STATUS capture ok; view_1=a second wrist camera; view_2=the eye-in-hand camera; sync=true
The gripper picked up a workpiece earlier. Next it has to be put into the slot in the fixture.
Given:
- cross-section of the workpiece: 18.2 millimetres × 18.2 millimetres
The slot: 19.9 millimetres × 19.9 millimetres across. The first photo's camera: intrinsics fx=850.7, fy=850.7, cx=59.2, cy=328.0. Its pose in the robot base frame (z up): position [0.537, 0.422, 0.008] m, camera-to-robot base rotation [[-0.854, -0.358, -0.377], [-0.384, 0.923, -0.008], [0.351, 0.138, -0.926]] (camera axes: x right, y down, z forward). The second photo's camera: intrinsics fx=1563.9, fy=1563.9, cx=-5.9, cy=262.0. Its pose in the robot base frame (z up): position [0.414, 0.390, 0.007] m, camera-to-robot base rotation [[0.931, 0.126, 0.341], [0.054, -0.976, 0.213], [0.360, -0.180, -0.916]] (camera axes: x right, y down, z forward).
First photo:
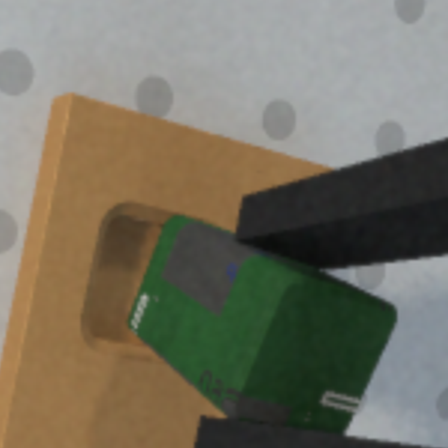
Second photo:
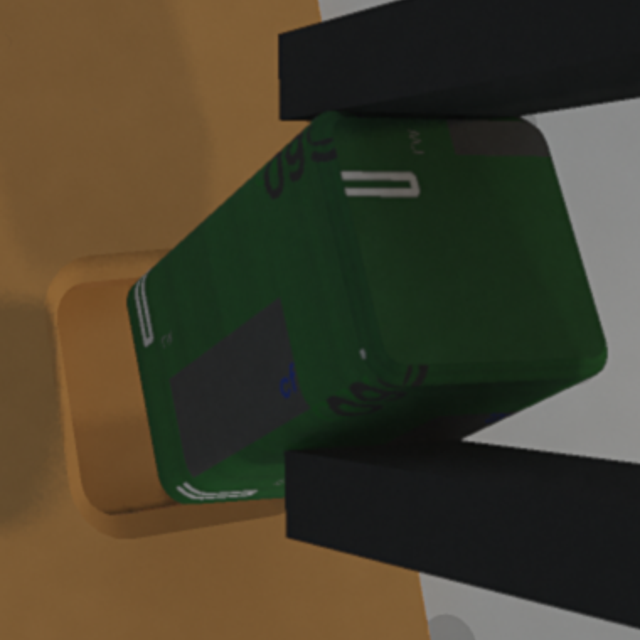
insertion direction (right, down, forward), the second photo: [-0.36, 0.18, 0.92]
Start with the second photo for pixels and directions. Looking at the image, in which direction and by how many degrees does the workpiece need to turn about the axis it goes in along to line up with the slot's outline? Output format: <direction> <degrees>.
counterclockwise 4
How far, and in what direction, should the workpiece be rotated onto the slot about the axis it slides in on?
4 degrees counterclockwise
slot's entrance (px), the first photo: x=158, y=287
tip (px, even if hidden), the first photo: x=196, y=285
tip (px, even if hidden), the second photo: x=240, y=389
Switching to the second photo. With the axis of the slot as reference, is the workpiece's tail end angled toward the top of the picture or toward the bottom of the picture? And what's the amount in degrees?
12° up
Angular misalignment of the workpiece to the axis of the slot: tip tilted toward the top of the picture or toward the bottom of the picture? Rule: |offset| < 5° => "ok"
down
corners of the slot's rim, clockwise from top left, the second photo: x=61, y=281, x=265, y=262, x=302, y=487, x=96, y=519
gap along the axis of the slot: 10.2 mm
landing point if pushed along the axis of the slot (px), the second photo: x=180, y=401
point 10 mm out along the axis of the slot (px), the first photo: x=190, y=293
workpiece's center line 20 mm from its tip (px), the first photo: x=267, y=332
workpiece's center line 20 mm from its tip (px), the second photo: x=376, y=298
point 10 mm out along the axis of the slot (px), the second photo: x=243, y=372
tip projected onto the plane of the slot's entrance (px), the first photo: x=163, y=279
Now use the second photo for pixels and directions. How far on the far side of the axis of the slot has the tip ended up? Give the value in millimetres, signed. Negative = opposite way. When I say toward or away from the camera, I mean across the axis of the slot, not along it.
-0.7
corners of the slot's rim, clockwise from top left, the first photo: x=114, y=211, x=225, y=237, x=199, y=358, x=88, y=339
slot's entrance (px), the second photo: x=184, y=386
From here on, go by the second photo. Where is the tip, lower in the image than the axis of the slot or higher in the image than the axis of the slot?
lower
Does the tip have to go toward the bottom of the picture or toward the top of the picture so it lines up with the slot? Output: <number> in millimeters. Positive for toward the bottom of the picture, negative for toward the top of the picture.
-1.2
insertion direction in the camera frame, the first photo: [-0.35, -0.14, 0.93]
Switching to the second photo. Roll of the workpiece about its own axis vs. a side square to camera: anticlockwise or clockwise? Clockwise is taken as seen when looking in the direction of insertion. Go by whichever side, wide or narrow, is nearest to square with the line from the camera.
clockwise
